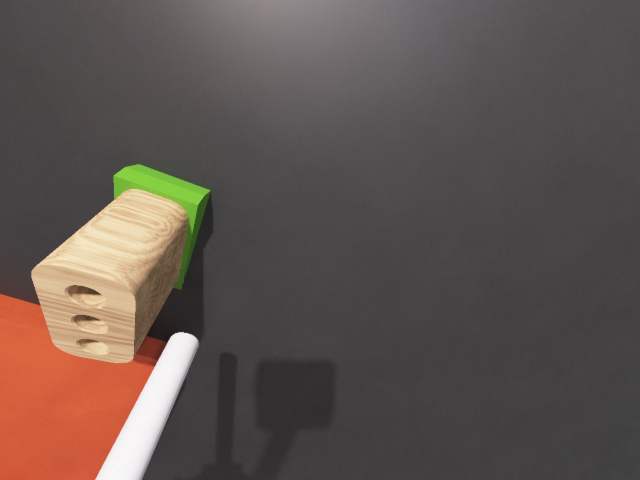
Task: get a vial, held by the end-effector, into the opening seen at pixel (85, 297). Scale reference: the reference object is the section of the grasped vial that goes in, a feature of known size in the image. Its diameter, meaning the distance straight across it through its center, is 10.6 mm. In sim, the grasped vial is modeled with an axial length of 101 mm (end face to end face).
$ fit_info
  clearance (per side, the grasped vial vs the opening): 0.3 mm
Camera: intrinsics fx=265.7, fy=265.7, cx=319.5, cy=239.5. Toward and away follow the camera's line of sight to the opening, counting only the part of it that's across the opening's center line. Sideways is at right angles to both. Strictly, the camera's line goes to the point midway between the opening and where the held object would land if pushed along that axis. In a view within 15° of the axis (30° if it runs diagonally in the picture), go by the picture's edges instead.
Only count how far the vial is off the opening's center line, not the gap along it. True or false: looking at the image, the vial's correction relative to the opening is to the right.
False
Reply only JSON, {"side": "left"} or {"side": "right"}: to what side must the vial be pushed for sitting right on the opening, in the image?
{"side": "left"}
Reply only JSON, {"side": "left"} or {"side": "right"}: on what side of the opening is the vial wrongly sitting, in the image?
{"side": "right"}
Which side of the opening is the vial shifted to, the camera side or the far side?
The far side, 1.5 mm.
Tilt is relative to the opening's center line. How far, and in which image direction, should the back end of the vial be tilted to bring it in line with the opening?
2° to the right
